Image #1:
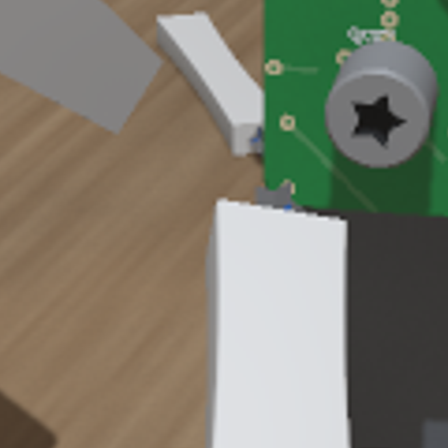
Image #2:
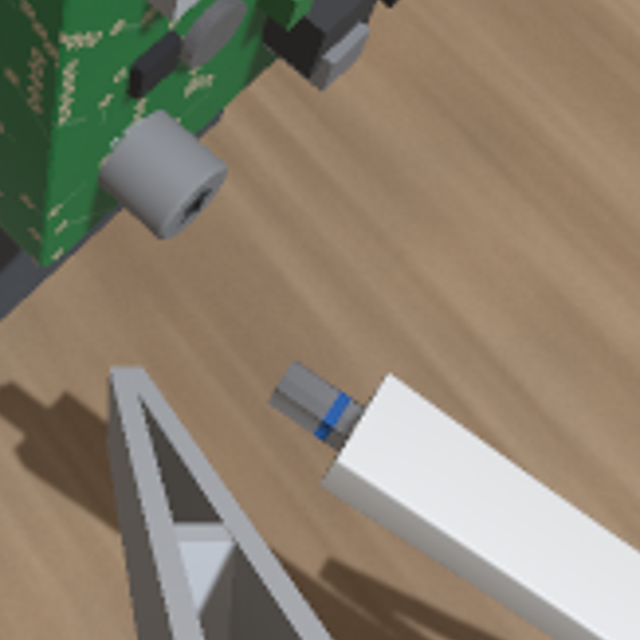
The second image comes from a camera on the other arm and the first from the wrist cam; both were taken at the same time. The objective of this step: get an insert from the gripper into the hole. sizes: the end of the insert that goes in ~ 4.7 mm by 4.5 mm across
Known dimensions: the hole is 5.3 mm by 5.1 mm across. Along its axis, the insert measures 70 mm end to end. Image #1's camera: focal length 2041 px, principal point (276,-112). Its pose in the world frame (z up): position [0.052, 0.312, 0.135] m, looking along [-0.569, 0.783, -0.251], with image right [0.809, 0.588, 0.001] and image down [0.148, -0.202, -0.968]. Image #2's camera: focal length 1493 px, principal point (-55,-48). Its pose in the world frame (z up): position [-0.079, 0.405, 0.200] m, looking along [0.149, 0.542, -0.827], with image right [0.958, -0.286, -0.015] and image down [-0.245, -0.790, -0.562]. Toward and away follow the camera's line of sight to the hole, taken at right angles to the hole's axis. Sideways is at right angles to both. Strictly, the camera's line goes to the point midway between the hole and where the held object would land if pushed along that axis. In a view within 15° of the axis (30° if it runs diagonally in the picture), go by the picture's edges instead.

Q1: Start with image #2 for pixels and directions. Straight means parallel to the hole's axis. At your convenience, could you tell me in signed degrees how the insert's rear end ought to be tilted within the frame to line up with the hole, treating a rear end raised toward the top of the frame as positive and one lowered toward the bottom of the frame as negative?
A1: -9°

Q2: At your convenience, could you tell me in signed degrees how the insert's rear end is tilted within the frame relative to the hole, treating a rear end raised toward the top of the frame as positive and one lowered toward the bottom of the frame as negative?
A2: +9°

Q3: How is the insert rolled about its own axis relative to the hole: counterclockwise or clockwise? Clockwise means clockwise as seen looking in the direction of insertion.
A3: clockwise
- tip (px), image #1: (276,204)
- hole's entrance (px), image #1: (376,120)
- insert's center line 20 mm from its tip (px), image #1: (276,317)
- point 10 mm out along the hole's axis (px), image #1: (361,162)
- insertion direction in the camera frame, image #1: [0.17, -0.25, 0.95]
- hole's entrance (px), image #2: (195,204)
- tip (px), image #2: (281,379)
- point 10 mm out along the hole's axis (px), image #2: (277,278)
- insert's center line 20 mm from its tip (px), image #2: (487,520)
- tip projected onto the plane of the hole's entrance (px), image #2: (148,254)
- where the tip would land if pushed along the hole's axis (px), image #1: (306,134)

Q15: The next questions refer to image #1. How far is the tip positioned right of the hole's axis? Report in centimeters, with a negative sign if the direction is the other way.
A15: -0.54

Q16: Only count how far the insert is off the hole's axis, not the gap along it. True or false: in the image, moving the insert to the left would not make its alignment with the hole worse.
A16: False
